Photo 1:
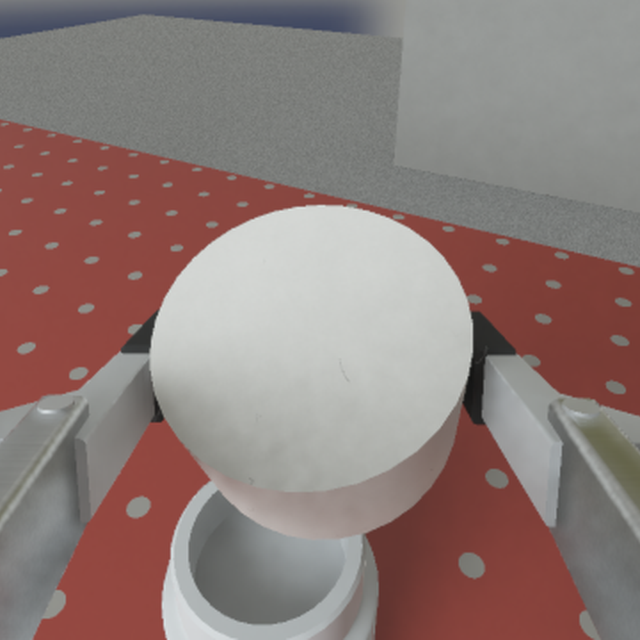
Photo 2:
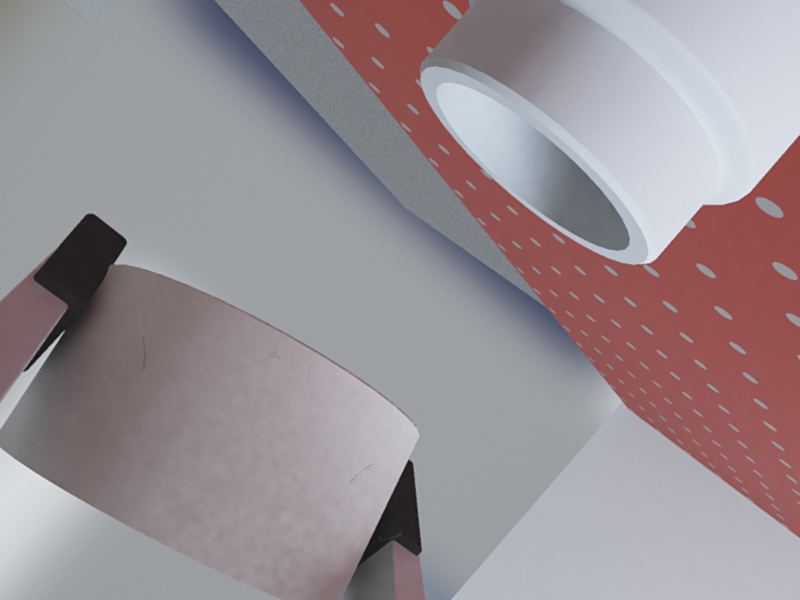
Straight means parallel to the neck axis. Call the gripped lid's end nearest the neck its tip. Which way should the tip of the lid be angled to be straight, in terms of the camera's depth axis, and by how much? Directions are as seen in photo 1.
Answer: Toward the camera, 20°

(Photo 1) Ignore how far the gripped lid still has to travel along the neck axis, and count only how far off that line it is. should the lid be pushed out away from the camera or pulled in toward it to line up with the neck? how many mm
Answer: pushed out away from the camera, 2.2 mm

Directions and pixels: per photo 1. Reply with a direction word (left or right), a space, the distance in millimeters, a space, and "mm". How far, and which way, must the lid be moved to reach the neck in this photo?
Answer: left 13.7 mm

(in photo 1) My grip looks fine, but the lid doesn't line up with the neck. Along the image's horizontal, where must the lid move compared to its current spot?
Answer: To the left of it.

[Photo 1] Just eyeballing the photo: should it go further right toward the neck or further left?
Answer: It should go further left.

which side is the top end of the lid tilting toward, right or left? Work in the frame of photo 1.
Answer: left
